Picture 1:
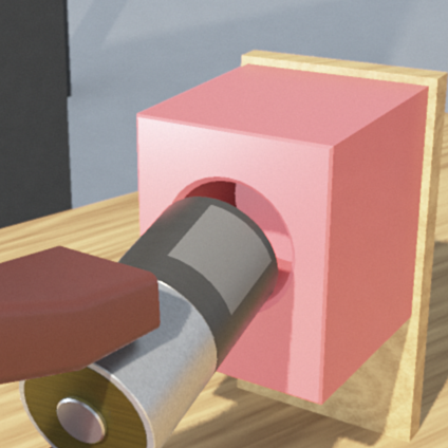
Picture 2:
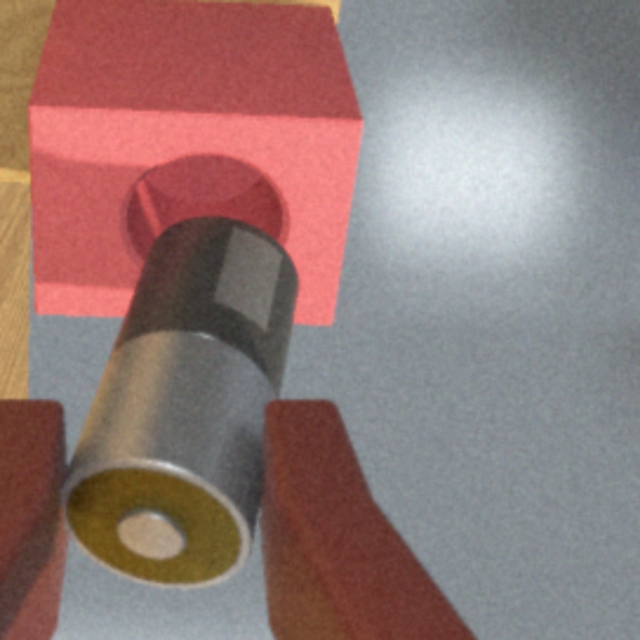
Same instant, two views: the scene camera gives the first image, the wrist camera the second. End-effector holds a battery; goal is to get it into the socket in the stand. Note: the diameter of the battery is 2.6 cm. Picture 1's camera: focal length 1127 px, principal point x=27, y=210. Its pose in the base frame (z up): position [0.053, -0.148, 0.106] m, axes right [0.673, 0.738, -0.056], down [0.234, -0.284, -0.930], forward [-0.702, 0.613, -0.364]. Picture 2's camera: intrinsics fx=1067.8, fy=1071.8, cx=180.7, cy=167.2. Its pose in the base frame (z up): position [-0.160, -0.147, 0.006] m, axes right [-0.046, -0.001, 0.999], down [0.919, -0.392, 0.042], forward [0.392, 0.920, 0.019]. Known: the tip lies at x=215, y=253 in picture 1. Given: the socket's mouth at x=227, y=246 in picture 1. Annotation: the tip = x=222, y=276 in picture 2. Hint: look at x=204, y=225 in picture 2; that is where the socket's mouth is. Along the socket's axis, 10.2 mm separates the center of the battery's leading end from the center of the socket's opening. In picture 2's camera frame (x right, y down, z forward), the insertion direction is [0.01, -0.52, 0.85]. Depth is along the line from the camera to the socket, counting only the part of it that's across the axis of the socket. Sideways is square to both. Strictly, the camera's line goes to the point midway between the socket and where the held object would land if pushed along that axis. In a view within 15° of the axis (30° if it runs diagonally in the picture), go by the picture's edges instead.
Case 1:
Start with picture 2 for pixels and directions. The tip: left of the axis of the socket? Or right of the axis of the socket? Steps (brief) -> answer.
Tip at x=222, y=276, socket at x=204, y=225
Gap along the axis ≈ 10.2 mm
Pushed straight in, it lands at x=220, y=241
Its miss has a component of 15.6 px right
Scale that way ≈ 5.76 px/mm
Offset = 15.6 / 5.76 = 2.7 mm
=> Right
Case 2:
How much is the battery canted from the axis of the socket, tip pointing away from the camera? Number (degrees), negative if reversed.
-3
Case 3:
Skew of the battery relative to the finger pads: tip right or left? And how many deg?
Right, 12°
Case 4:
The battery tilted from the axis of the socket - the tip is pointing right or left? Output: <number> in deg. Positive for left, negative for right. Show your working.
Tip at x=222, y=276
50 mm back along its center line: x=152, y=529
If it were straight, that would be at x=232, y=519
The difference has a component of 81.2 px left
At about 7.81 px/mm, that's 81.2 / 7.81 = 10.4 mm
Its back end leans asin(10.4 / 50) = 12° that way, so its tip points right
=> -12
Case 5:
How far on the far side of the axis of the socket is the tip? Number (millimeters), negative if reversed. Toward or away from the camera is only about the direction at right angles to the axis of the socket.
3.4
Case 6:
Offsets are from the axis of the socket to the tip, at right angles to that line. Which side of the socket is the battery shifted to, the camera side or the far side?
The far side, 3.4 mm.
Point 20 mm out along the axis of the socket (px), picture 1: x=174, y=282
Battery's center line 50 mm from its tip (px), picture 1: x=83, y=417
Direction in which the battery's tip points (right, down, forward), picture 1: [0.54, -0.51, 0.67]
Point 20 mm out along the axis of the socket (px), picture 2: x=206, y=298
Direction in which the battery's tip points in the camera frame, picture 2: [0.21, -0.57, 0.79]
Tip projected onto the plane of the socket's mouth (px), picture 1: x=241, y=236
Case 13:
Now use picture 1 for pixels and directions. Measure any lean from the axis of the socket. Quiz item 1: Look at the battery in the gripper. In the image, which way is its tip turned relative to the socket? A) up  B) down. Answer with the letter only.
A
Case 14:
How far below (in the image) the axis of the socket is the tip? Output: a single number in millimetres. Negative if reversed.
-0.2
